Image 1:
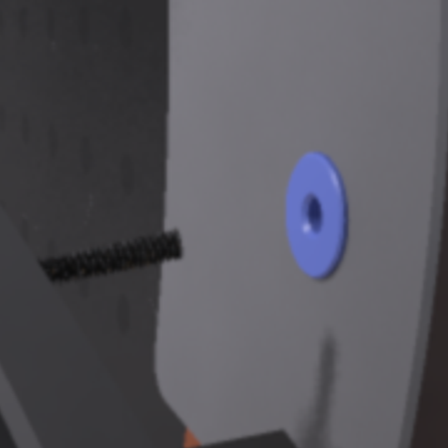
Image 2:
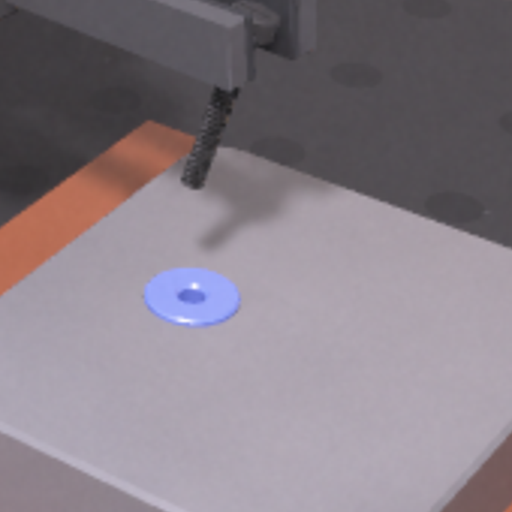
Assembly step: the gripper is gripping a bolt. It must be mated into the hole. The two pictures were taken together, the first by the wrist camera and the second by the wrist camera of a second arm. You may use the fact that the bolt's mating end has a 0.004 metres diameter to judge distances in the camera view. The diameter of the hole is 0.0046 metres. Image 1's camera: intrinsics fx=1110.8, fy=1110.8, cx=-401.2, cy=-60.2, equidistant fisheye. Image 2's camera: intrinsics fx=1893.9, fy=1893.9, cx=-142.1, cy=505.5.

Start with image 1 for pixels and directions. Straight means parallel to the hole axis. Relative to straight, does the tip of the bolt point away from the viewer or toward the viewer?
toward
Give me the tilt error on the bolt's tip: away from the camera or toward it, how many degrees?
Toward the camera, 12°
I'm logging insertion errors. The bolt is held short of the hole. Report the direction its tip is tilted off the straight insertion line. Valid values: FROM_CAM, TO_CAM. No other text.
TO_CAM
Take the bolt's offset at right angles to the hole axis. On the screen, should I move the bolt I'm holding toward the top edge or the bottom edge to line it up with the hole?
top
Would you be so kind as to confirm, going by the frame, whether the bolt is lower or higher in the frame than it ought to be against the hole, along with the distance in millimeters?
Lower, 1 mm
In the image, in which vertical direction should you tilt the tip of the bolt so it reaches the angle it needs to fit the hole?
Down
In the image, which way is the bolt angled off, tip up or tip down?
Tip up
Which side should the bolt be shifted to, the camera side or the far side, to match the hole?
The far side, 2 mm.
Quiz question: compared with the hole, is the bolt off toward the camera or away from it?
Toward it
